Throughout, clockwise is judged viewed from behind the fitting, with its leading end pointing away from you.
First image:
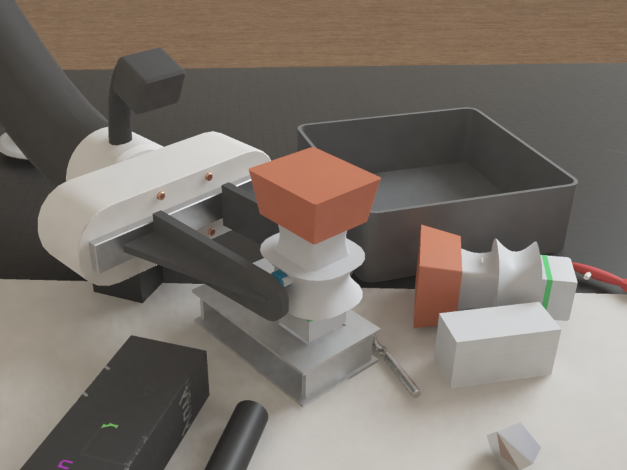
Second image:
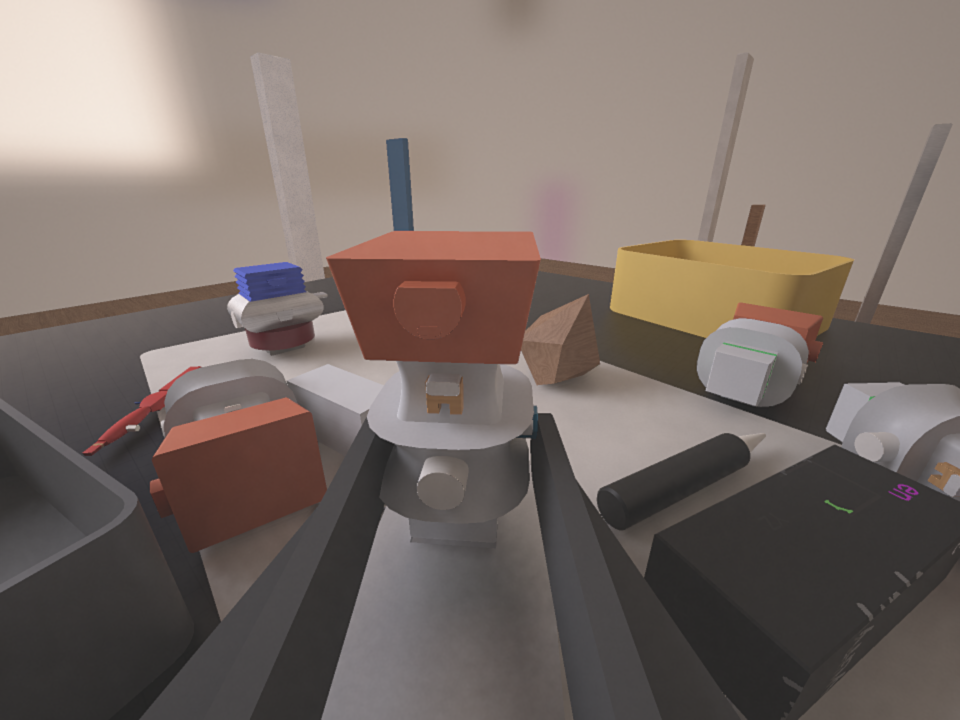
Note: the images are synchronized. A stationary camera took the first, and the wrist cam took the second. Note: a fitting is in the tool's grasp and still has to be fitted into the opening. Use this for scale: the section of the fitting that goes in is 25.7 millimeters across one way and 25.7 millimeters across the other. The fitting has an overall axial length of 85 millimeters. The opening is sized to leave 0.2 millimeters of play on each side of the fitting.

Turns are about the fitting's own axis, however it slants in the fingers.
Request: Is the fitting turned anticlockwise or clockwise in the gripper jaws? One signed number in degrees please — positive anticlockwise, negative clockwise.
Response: -5.0

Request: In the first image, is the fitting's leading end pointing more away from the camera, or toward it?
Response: away
